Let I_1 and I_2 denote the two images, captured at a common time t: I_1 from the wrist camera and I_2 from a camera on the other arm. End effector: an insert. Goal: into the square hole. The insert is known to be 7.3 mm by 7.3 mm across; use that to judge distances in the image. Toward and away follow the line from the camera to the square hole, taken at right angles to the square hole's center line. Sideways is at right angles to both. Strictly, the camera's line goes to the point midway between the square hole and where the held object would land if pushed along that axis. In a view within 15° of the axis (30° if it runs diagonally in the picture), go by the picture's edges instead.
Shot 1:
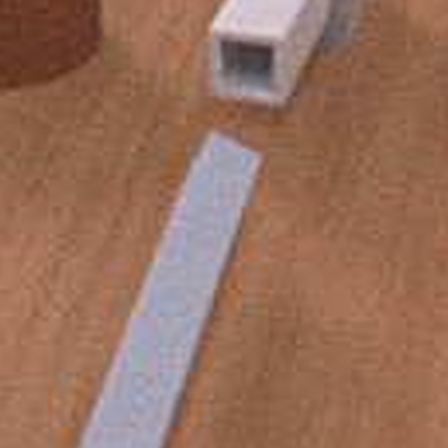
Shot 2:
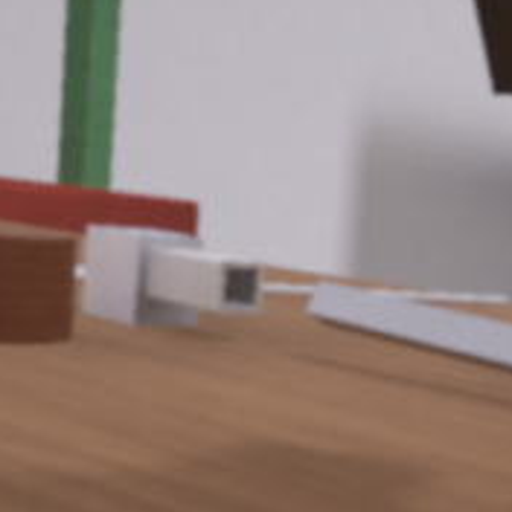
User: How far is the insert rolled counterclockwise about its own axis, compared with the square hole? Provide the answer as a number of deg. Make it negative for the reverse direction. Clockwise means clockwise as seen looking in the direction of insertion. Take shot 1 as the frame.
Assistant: -26

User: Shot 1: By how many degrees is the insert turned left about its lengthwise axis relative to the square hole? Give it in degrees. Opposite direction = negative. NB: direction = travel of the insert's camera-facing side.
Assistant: -26

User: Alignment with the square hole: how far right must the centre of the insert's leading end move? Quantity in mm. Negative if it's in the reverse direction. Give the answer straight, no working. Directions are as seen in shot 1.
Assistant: -3.8

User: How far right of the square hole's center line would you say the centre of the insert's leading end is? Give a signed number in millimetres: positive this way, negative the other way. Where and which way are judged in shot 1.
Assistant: +3.8
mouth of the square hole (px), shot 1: x=246, y=67
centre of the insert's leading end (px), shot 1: x=226, y=161
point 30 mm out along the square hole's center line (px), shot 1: x=182, y=182
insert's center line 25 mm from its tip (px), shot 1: x=179, y=284
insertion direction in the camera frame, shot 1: [0.22, -0.63, 0.75]
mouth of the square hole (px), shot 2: x=240, y=287
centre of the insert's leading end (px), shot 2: x=323, y=303
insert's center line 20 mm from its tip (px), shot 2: x=393, y=320
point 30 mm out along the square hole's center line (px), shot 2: x=330, y=305
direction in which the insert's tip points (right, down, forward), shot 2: [-0.79, -0.21, 0.57]
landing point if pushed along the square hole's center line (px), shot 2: x=255, y=289
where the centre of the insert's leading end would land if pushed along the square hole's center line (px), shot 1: x=272, y=73

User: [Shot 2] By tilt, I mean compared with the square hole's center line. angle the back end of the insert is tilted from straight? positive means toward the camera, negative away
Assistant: -4°

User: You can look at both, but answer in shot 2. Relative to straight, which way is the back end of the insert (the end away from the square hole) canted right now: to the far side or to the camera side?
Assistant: Far side

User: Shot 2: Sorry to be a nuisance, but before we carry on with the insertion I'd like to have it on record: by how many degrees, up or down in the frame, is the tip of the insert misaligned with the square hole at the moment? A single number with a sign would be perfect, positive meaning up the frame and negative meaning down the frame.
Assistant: +2°

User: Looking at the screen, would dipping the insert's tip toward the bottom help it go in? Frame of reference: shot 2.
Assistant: Yes

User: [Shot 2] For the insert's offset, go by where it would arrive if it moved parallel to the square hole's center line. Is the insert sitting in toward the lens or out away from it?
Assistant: out
